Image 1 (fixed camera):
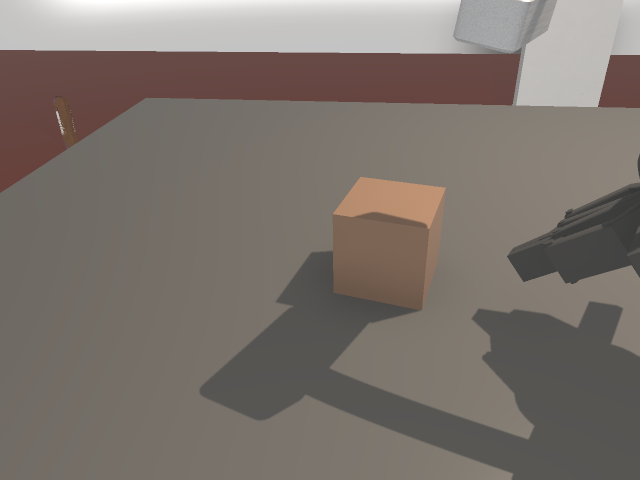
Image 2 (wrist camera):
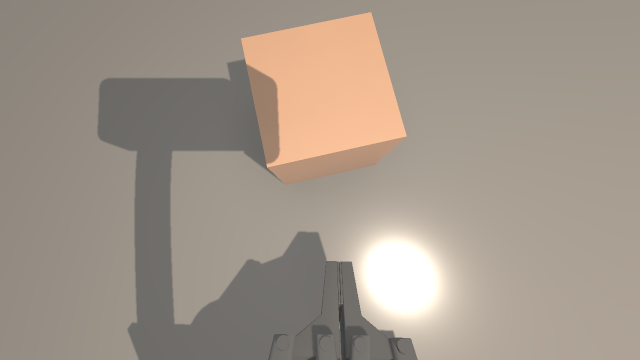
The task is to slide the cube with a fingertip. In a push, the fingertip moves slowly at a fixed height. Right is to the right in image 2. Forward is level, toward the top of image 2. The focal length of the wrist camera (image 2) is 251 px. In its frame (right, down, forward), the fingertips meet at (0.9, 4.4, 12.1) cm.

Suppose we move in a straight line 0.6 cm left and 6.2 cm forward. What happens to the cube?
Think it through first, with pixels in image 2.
The push goes from (337, 271) to (325, 146).
In image 2, it goes mostly up.
The center of mass is at (320, 113).
The push's line passes through the center of mass.
Pushing up, through the center of mass, slides it with almost no turn.
Answer: It slides along with almost no turn.

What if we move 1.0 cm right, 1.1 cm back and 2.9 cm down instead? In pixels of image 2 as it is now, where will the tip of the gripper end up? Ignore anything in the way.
(351, 281)

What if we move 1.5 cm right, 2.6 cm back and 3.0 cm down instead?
(359, 307)

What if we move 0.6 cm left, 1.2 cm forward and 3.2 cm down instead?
(324, 240)

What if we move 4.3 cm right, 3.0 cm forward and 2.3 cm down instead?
(406, 209)
